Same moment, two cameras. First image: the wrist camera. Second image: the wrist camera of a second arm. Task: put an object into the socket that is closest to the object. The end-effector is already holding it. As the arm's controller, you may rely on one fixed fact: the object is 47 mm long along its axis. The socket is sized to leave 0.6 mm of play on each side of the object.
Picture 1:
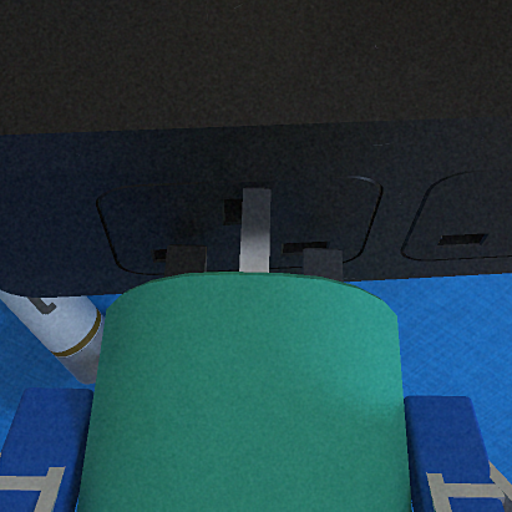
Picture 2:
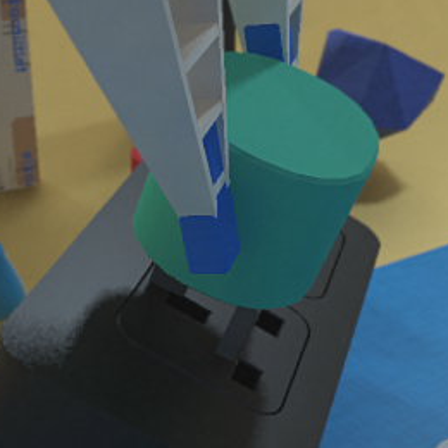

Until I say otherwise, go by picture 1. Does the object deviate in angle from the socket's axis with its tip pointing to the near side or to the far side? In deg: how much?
Far side, 5°
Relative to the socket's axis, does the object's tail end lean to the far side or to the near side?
Near side
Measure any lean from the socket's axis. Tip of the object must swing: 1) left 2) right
1
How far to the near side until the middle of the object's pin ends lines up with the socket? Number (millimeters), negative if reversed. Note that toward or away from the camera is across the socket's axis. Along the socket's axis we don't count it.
-5.7
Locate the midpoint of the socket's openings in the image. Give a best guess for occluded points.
(241, 230)
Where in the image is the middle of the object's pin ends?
(255, 223)
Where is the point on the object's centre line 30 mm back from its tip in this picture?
(248, 426)
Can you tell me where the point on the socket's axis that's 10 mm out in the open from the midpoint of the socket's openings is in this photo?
(243, 291)
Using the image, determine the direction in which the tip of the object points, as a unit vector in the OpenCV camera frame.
[0.00, -0.78, 0.63]
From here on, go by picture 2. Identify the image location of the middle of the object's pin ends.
(200, 301)
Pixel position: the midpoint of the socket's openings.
(219, 324)
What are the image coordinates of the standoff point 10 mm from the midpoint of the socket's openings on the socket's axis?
(240, 288)
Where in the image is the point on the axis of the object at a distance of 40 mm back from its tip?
(270, 142)
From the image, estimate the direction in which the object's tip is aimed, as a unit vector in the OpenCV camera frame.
[-0.34, 0.70, 0.63]
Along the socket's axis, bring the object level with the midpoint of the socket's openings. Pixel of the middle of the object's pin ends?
(198, 306)
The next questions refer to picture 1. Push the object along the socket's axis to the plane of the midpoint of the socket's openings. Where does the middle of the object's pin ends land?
(255, 215)
